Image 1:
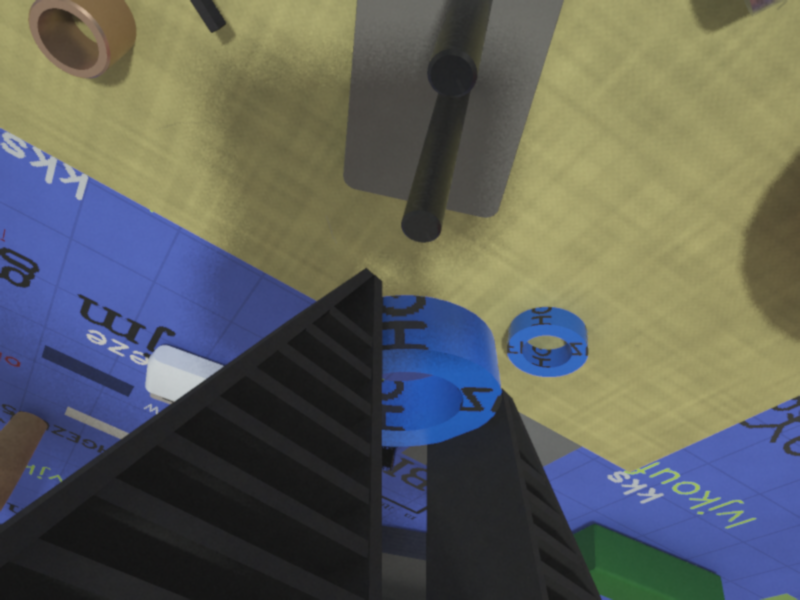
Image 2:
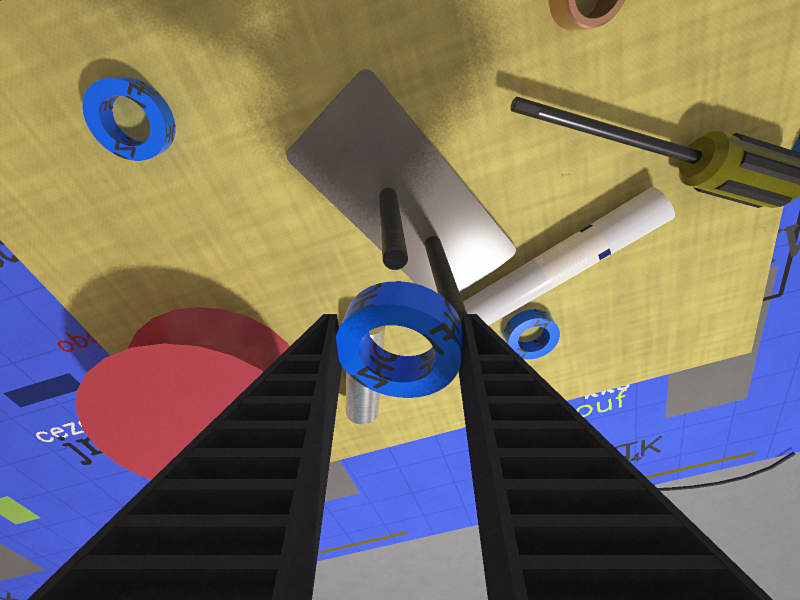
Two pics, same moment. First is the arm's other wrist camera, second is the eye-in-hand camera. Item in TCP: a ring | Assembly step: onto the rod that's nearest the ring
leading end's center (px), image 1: [401, 351]
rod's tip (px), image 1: [420, 228]
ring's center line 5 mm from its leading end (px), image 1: [402, 380]
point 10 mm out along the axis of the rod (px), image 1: [411, 264]
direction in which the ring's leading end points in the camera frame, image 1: [-0.03, -0.79, 0.61]
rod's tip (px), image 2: [395, 259]
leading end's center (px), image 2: [402, 329]
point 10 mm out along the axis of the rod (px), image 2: [397, 275]
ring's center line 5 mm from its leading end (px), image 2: [399, 343]
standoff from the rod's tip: 32 mm
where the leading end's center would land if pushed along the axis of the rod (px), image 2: [395, 267]
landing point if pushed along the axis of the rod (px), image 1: [431, 222]
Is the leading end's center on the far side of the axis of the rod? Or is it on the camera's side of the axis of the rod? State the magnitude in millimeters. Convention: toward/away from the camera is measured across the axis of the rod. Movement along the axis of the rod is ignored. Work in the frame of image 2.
far side, 3 mm
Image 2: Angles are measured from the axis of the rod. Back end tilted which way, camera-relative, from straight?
Away from the camera.
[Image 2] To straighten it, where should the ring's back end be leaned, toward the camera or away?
It should be leaned toward the camera.
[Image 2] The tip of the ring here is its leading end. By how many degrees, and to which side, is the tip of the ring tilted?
12.7° to the right
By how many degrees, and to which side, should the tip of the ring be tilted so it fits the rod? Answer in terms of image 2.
12.7° to the left
